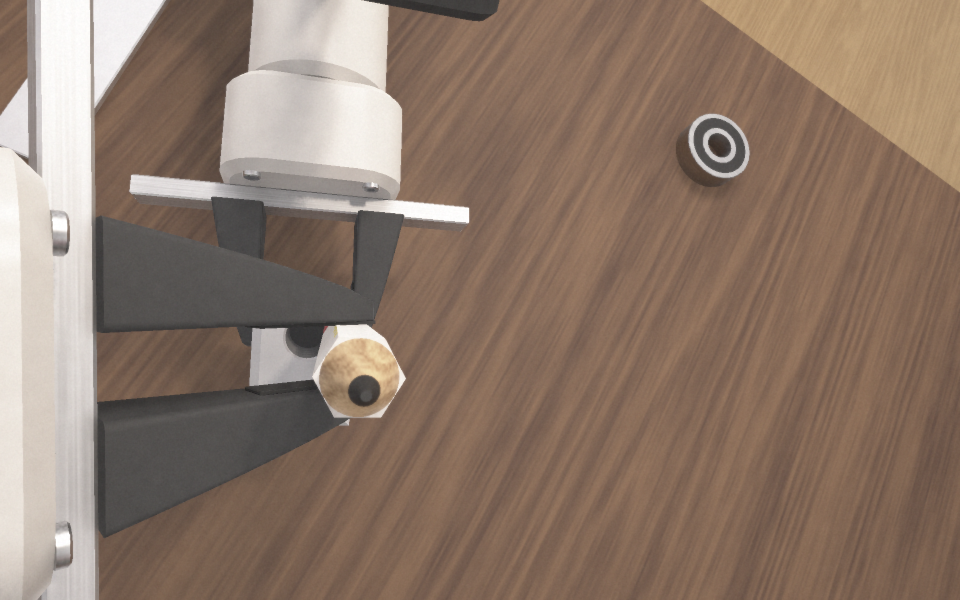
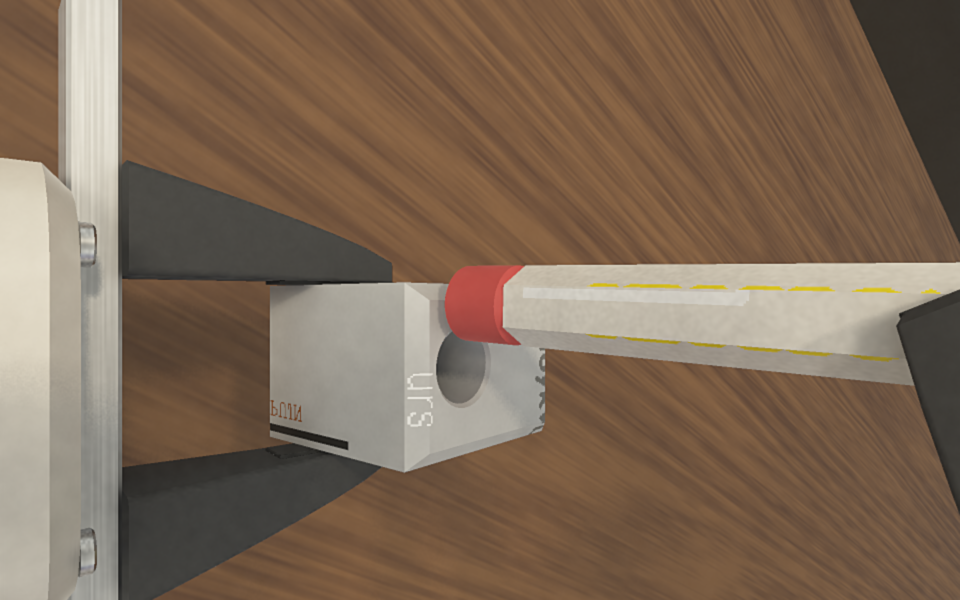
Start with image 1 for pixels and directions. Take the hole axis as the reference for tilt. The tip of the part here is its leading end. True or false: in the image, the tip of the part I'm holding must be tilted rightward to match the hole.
False
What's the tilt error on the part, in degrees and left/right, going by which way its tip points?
2° right
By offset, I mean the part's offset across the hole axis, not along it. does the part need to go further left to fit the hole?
yes
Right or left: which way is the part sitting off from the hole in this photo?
right
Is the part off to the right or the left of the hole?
It's off to the right.
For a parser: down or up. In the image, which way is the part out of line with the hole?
up
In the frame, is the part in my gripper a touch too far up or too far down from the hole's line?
up
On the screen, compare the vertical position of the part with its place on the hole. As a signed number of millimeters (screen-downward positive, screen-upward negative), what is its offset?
-1.1 mm
